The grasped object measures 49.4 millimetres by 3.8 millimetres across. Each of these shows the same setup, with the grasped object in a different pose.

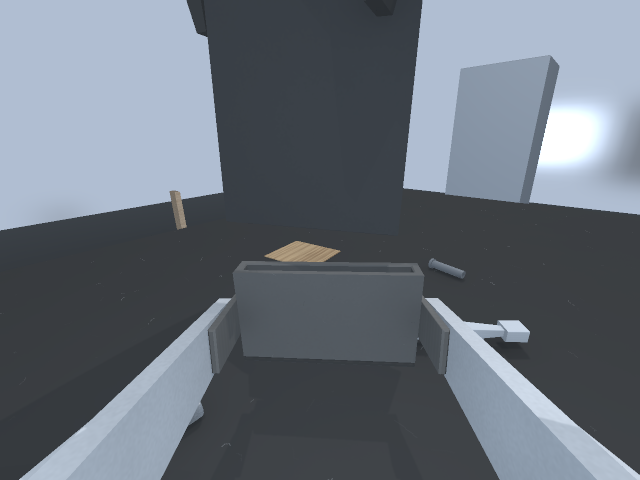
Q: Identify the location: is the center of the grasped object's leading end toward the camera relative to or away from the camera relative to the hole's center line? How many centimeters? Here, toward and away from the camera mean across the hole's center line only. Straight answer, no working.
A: away, 0.06 cm
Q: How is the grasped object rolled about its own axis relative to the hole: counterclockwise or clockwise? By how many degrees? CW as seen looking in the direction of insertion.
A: clockwise, 10°

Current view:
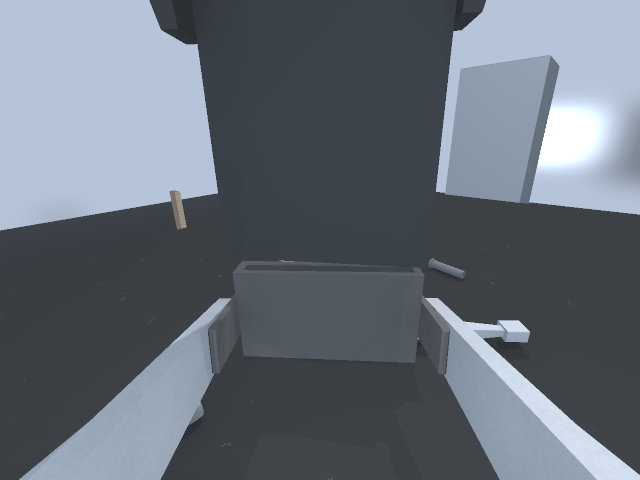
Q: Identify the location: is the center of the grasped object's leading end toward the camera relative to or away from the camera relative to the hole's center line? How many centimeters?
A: toward, 1.17 cm
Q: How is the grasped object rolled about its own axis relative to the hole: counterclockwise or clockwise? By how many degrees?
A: clockwise, 6°
